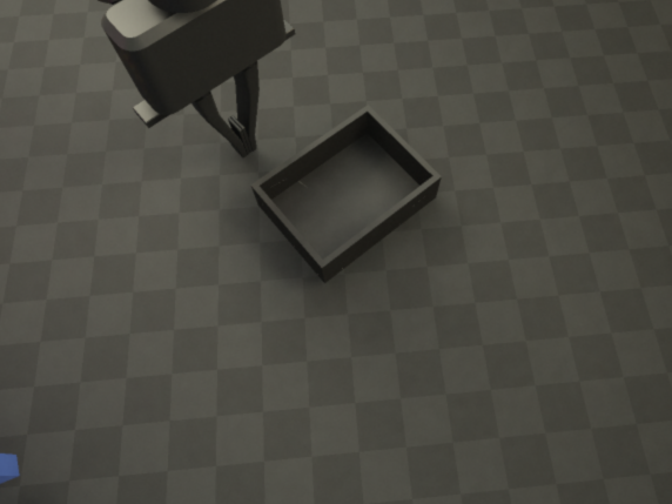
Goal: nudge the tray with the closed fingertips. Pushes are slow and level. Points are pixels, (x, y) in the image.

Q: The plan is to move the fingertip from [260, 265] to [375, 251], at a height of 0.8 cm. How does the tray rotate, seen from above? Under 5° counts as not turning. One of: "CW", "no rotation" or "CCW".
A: CCW
